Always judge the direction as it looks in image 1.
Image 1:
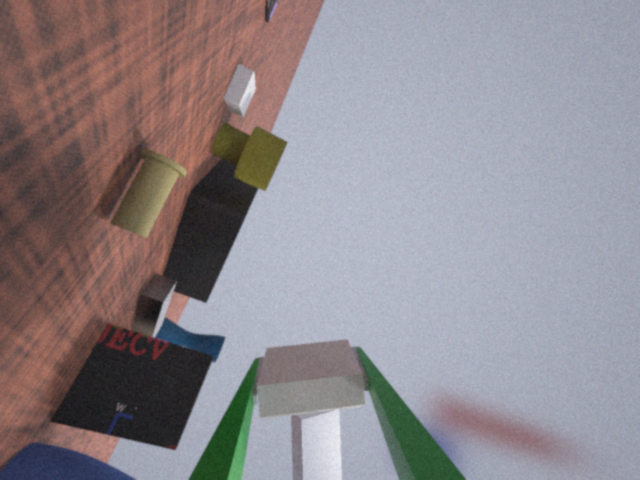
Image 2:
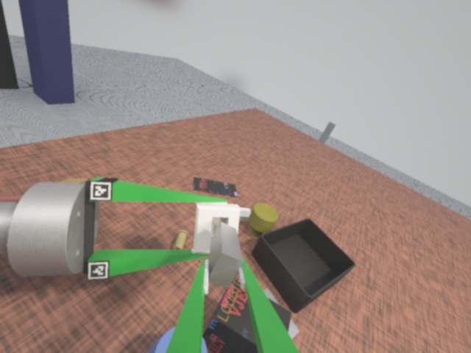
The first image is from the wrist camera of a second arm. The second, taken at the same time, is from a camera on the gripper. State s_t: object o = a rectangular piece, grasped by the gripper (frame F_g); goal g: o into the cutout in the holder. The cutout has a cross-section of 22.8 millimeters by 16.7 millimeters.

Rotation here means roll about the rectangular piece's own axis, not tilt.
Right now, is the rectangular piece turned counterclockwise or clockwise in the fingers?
Counterclockwise
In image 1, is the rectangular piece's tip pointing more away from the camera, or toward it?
Toward
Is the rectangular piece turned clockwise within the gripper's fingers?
No
